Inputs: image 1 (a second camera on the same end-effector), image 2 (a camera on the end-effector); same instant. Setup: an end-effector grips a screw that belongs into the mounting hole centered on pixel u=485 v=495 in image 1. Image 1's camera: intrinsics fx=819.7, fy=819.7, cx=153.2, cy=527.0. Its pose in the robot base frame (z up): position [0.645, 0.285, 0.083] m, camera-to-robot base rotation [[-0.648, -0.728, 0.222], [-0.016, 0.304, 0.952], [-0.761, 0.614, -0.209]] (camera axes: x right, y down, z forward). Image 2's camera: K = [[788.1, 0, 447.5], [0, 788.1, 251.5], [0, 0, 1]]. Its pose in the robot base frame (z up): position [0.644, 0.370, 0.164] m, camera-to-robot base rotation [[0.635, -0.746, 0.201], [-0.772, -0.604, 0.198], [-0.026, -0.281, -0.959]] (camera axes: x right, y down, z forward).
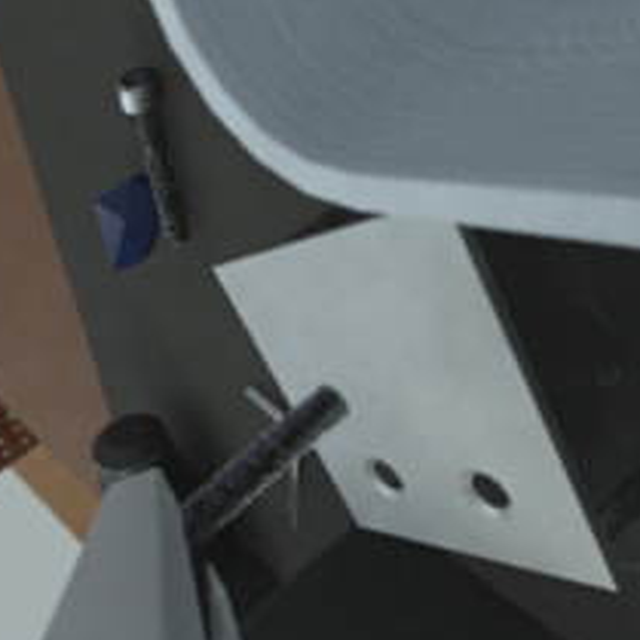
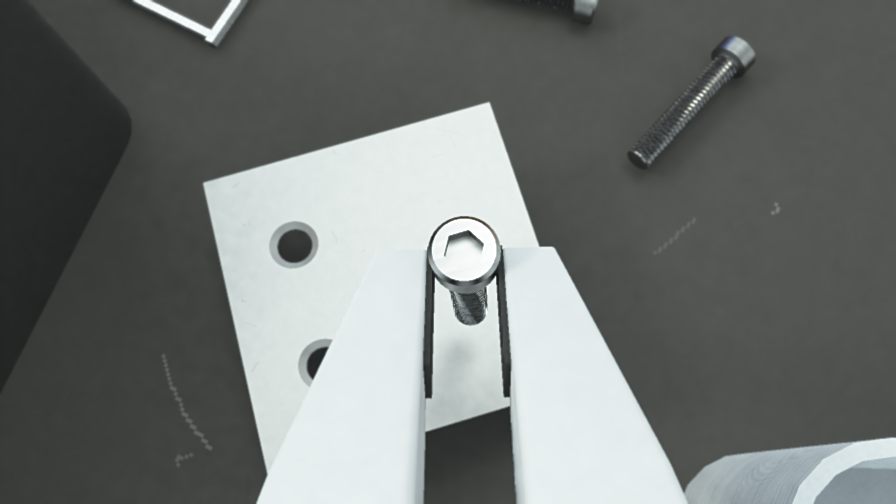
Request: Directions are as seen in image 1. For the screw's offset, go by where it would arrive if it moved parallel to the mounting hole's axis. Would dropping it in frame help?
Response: Yes
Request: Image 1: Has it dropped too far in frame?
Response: No
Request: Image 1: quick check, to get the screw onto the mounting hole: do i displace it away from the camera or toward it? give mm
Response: away from the camera, 15 mm
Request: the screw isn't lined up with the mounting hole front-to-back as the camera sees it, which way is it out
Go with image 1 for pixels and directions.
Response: forward, toward the camera
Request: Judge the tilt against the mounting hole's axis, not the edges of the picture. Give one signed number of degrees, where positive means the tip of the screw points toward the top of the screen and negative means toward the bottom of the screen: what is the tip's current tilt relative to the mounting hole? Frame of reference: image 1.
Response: 2
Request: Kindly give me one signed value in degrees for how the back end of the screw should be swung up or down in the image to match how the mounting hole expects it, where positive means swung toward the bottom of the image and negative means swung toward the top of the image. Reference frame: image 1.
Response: -2°
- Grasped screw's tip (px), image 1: (333,400)
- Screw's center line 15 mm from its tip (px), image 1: (256,467)
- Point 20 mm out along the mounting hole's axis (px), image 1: (396,575)
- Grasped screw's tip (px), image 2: (470,309)
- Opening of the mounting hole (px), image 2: (323,364)
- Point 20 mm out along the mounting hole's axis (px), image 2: (302,347)
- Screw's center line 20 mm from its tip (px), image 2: (467,283)
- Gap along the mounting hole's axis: 16 mm
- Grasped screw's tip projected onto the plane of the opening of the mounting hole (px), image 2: (470,326)
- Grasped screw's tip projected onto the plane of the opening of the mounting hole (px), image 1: (413,335)
